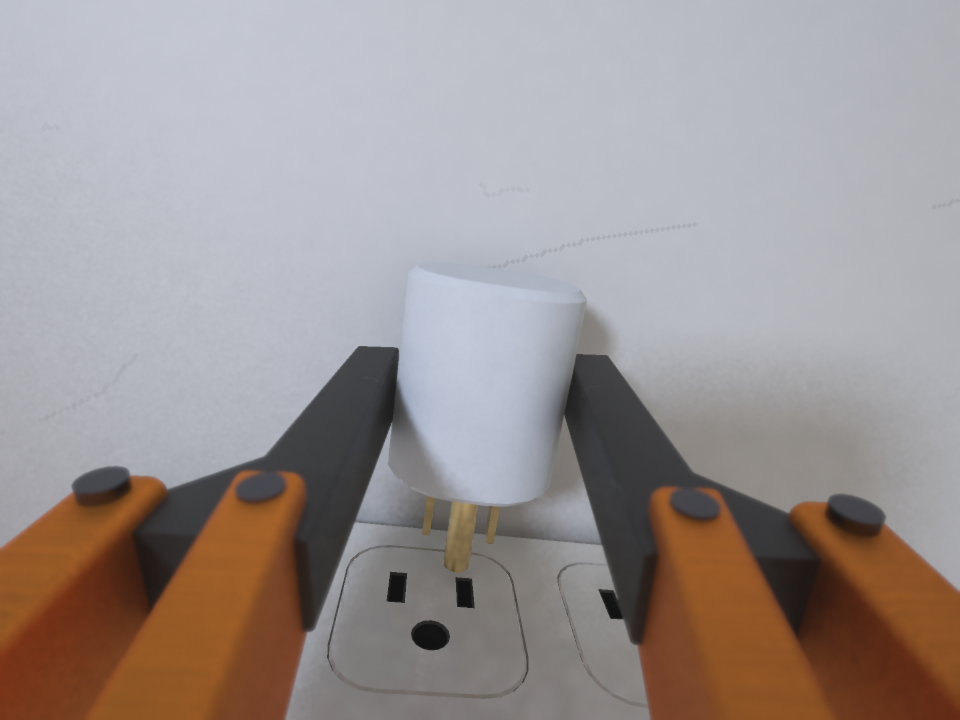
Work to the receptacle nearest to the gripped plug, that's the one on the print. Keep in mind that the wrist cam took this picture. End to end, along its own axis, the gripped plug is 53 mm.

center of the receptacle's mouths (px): [430, 609]
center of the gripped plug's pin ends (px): [457, 546]
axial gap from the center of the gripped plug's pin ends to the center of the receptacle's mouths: 0.0062 m
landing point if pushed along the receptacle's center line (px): [452, 573]
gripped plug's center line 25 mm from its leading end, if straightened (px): [477, 428]
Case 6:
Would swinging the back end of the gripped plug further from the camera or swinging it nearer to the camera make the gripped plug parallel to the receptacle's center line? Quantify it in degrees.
0 deg
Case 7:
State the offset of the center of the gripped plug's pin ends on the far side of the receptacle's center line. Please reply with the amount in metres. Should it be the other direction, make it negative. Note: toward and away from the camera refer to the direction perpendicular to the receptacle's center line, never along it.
0.0105
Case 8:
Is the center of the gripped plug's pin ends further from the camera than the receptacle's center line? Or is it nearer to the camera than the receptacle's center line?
further
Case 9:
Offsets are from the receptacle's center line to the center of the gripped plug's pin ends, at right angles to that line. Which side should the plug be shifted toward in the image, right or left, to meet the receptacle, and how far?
Left, 2.9 mm
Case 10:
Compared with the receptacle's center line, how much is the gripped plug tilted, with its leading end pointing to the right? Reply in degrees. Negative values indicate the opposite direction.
1
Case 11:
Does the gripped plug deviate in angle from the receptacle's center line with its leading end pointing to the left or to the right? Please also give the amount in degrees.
1 deg right
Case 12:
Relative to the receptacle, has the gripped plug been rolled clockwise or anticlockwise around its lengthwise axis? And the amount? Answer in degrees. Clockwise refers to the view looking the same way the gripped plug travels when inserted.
5 deg clockwise
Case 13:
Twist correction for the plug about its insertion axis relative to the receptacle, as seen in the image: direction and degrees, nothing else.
counterclockwise 5°
